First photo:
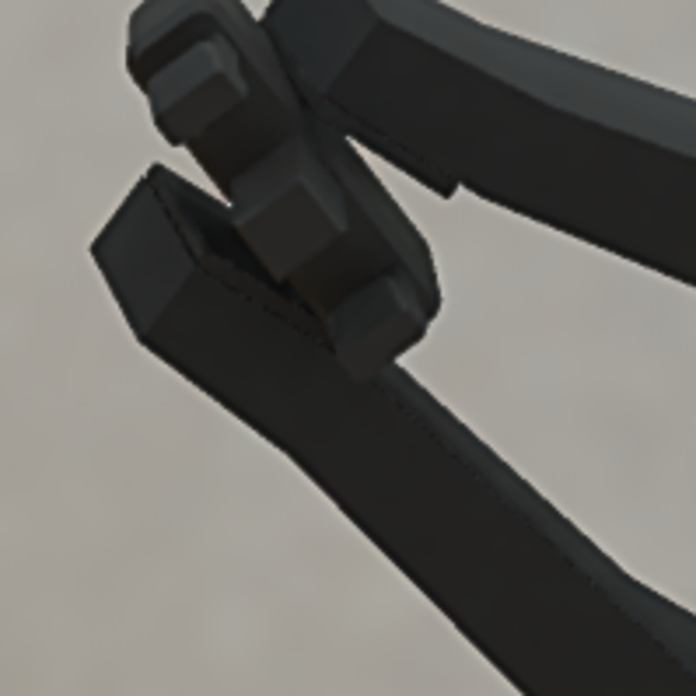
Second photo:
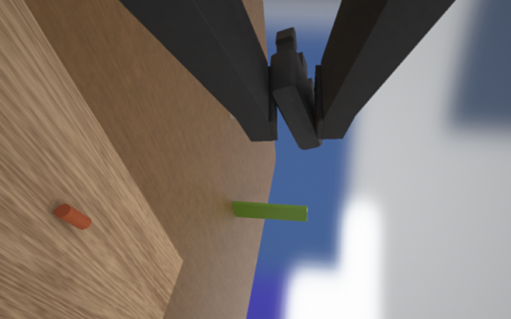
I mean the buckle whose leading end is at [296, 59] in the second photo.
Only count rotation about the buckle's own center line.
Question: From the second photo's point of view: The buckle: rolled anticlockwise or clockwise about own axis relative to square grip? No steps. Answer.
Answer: Anticlockwise
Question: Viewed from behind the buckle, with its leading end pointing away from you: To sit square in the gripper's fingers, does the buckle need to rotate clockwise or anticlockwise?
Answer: Clockwise
